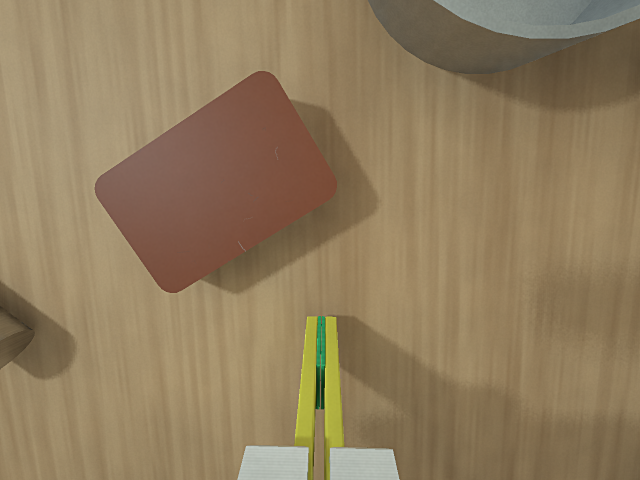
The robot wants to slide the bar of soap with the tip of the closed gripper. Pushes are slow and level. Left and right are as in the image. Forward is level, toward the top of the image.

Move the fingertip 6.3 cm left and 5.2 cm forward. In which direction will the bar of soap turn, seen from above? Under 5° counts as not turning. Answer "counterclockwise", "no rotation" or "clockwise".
clockwise
